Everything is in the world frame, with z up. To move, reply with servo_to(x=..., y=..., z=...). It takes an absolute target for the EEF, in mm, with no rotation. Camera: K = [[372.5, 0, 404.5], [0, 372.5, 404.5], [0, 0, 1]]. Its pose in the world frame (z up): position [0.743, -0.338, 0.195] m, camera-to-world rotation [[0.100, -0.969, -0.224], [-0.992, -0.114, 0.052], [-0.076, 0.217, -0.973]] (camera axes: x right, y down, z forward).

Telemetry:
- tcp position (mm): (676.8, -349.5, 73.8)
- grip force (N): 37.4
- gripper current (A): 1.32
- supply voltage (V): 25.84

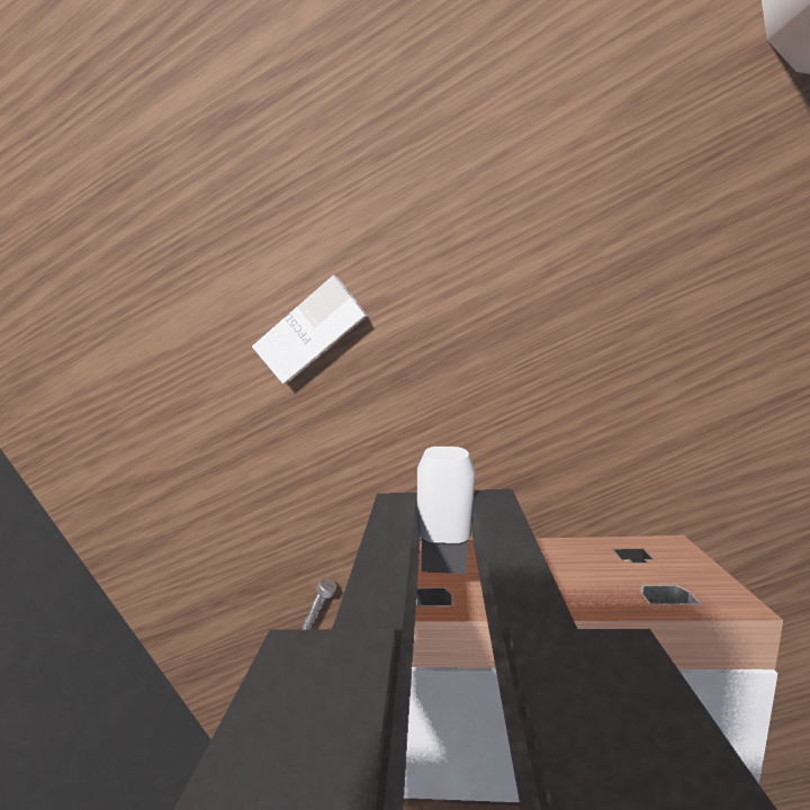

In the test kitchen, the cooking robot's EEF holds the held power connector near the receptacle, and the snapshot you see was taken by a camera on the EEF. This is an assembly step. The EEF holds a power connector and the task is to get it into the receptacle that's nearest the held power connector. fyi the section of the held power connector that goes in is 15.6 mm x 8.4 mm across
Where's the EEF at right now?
(676.8, -349.5, 73.8)
